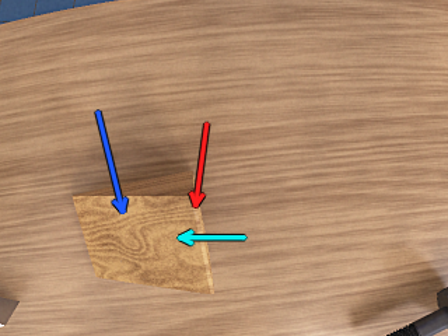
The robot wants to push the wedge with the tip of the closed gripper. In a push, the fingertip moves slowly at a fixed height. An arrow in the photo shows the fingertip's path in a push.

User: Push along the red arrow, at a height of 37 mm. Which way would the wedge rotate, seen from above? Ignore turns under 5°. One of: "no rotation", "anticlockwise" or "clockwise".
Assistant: clockwise
